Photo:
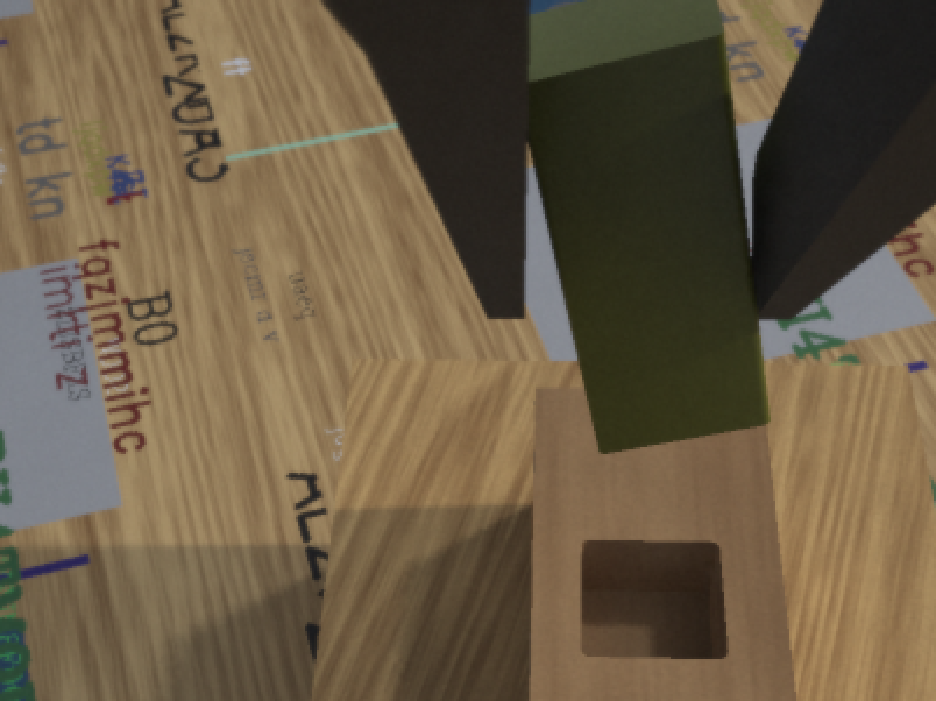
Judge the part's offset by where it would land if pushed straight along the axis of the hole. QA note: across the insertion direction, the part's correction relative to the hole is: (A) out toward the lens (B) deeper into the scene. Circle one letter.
A
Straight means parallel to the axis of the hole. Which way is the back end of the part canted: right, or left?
It's canted left.
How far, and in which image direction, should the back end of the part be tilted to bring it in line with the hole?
16° to the right
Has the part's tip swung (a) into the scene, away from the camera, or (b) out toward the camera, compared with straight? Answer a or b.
b
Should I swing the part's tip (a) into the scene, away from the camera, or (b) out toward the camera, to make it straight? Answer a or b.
a
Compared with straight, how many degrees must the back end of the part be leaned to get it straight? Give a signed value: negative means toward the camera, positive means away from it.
-12°
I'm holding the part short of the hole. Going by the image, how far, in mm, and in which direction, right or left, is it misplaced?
0.7 mm, left
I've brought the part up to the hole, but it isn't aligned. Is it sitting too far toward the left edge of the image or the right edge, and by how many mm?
The left edge, 0.7 mm
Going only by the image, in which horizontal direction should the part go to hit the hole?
Rightward
